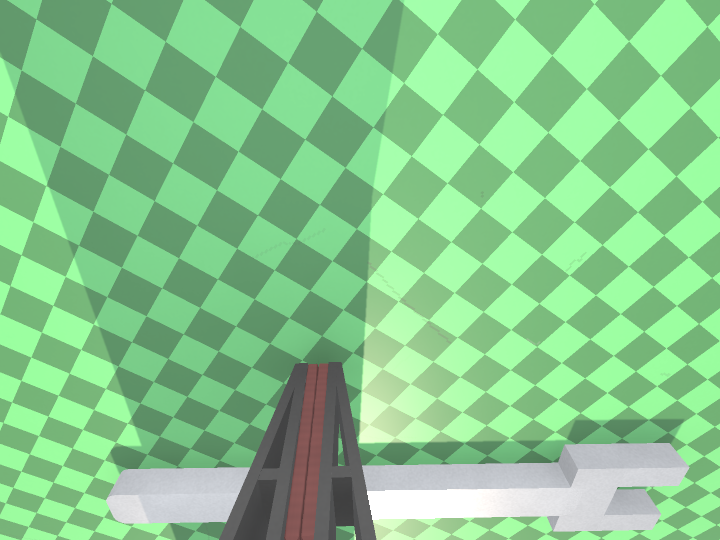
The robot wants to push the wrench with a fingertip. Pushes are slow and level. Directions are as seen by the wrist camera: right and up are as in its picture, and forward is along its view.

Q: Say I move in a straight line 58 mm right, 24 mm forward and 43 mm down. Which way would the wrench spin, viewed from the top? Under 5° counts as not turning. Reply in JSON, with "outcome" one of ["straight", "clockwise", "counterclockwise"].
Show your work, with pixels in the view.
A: The push goes from [320, 379] to [519, 500].
In the view, it goes mostly right.
The center of mass is at [417, 491].
The push's line passes above the center of mass.
Pushing right, above the center of mass, turns it clockwise.
Answer: {"outcome": "clockwise"}
